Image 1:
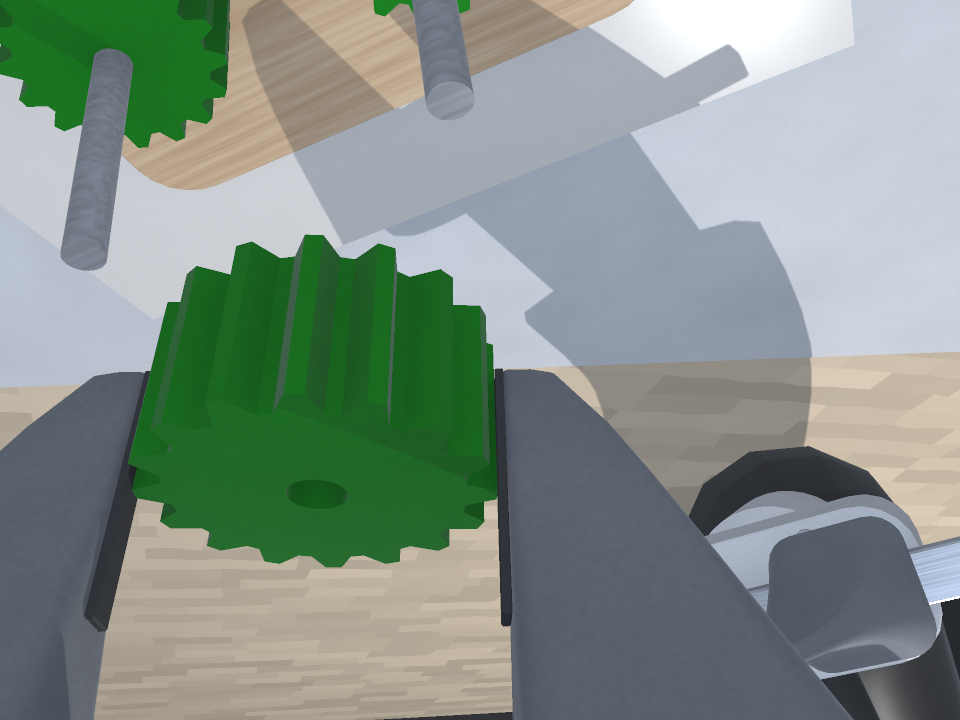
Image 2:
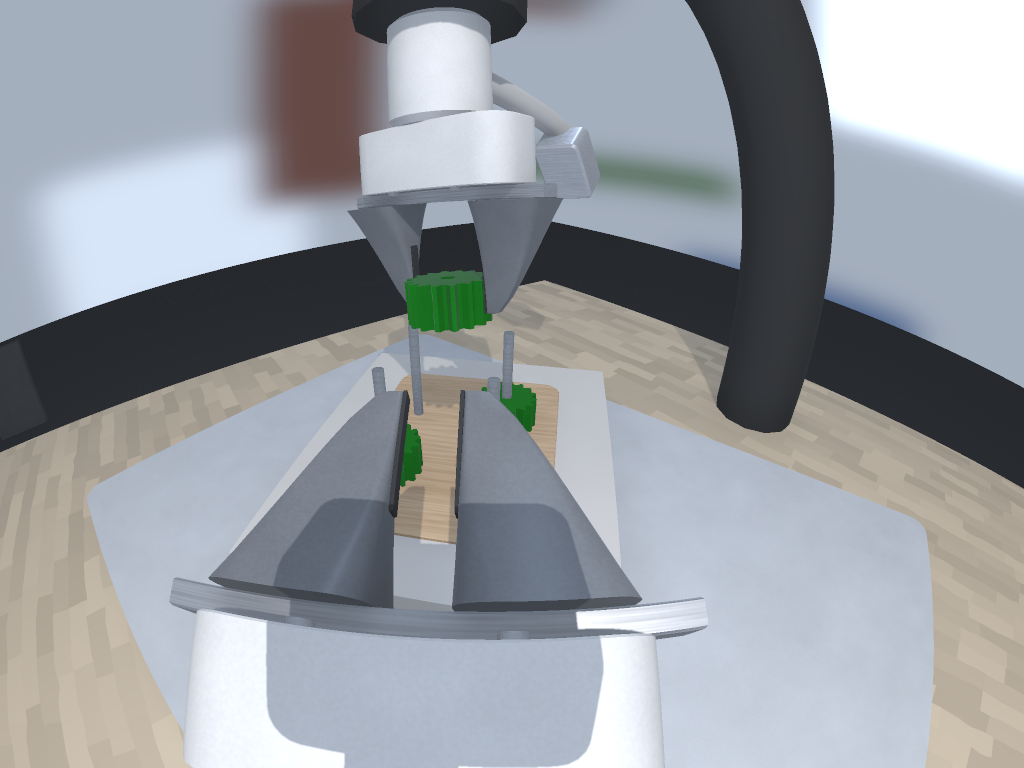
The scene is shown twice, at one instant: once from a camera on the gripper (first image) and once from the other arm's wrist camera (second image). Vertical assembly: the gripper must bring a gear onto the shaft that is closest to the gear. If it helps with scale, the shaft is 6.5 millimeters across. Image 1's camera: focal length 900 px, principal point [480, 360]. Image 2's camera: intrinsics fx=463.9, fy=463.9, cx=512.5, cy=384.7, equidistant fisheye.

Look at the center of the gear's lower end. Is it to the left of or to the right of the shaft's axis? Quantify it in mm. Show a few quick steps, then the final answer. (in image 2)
Leading end at [450, 320], shaft at [493, 379]
Gap along the axis ≈ 30.6 mm
Pushed straight on, it lands at [452, 378]
Its miss has a component of 41.8 px to the left
Scale that way ≈ 2.04 px/mm
Offset = 41.8 / 2.04 = 20.5 mm
=> 20.5 mm left
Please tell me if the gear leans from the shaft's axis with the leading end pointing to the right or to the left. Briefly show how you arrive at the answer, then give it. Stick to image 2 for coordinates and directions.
Leading end at [450, 320]
10 mm back along its center line: [449, 299]
If it were straight, that would be at [450, 299]
The difference has a component of 1.3 px to the left
At about 2.19 px/mm, that's 1.3 / 2.19 = 0.6 mm
Its tail end leans asin(0.6 / 10) = 3° that way, so its leading end points to the right
=> right
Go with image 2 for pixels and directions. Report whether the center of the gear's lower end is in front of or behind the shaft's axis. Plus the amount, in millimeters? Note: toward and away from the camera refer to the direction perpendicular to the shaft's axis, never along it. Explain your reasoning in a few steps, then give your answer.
Image 2: leading end at [450, 320], shaft at [493, 379]
Image 1: leading end at [331, 347], shaft at [450, 101]
Let g be the gap along the axis, d the offset away from image 2's camera, and s the offset to the right in image 2
s ≈ -20.5 mm
In image 2 it looks 27.2 mm out along the axis: 0.88 g + 0.48 d + 0.02 s = 27.2
In image 1 it looks 26.3 mm out along the axis: 0.65 g - 0.67 d - 0.36 s = 26.3
Solving: g = 30.6 mm, d = 1.4 mm
=> 1.4 mm behind
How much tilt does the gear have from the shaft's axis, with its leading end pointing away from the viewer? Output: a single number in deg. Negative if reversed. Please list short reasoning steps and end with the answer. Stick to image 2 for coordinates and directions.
If it were straight, the gear would be seen about 69° from end-on
It's seen about 75° from end-on
Its tail end leans 75 - 69 = 6° away from the viewer, so its leading end points toward the viewer
=> -6
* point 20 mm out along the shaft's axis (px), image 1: [467, 213]
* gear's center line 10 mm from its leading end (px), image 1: [324, 417]
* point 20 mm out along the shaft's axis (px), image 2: [494, 342]
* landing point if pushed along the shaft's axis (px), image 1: [324, 168]
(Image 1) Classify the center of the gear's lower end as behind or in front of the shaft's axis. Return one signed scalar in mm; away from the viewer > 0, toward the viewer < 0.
+10.3
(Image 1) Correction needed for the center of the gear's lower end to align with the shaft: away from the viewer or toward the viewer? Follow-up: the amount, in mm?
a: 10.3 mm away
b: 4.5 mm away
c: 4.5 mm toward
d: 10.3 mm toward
d
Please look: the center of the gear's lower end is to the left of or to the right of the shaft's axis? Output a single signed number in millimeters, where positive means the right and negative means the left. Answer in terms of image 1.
-17.8
